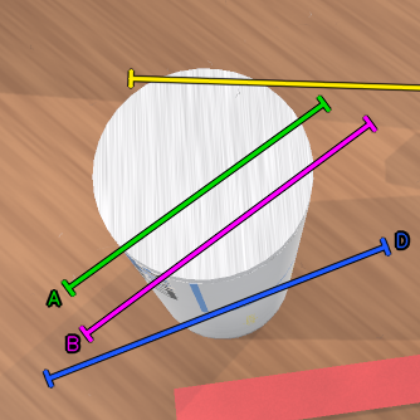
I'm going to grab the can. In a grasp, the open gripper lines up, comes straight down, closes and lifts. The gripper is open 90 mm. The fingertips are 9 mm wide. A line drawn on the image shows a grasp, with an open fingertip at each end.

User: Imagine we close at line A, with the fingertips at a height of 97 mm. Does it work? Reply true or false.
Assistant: true
